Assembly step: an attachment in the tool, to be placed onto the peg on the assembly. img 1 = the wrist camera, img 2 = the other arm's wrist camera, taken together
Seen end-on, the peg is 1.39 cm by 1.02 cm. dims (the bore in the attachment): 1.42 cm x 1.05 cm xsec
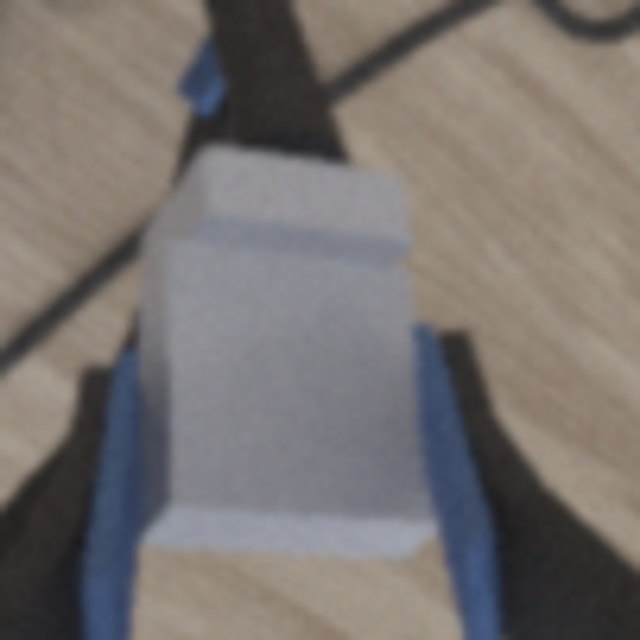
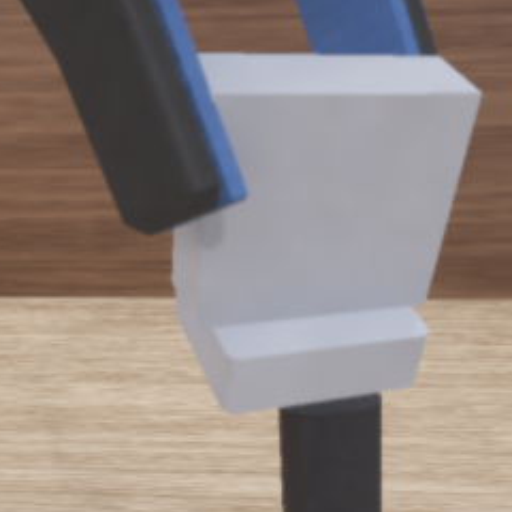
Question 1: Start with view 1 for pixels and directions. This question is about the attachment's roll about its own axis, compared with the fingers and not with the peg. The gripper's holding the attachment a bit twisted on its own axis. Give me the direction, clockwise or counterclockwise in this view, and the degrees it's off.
Clockwise, 24°
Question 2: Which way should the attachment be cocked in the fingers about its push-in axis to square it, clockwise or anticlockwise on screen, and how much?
anticlockwise, 24°
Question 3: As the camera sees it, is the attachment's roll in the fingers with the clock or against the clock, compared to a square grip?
with the clock
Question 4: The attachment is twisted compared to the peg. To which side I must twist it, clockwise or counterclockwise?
Clockwise
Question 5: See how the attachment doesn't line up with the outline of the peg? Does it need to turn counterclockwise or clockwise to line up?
clockwise
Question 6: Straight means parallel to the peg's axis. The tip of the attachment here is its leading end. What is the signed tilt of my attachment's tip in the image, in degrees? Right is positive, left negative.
11°
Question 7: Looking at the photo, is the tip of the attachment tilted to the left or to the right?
To the right.
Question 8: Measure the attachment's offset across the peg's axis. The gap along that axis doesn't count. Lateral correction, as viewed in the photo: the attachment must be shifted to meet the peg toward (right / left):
Right
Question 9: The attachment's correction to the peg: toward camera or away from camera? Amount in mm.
Away from camera, 3 mm.
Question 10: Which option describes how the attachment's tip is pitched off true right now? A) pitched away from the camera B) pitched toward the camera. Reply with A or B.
B
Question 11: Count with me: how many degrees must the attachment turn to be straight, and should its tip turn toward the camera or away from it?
19 degrees, away from the camera.
